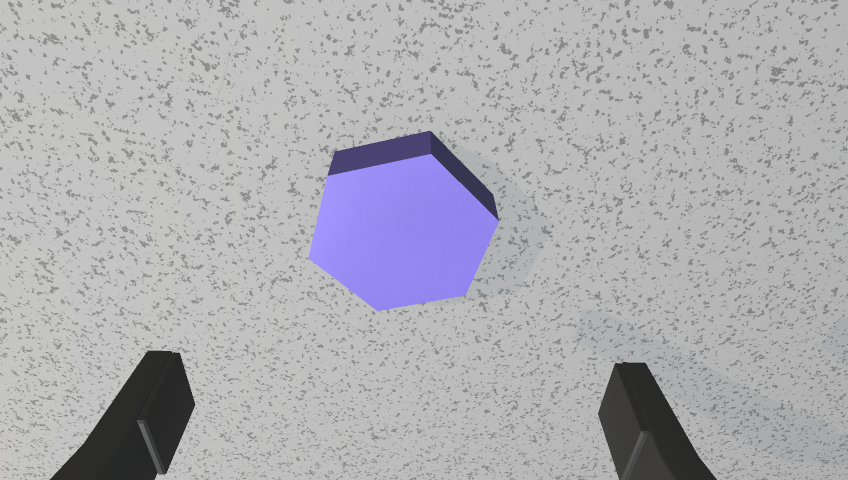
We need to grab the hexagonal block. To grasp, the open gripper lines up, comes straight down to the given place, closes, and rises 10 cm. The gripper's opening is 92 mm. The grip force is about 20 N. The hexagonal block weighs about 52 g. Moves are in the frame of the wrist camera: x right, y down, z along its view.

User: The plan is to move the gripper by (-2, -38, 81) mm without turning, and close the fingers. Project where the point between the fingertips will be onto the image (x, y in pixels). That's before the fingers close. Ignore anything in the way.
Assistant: (403, 222)

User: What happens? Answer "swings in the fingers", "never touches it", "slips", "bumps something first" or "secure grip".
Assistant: secure grip

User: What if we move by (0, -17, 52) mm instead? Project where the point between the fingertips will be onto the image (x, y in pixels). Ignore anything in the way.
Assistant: (406, 286)

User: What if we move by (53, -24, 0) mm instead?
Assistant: (638, 273)

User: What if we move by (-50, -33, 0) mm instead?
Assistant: (172, 234)

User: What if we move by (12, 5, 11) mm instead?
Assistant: (452, 393)
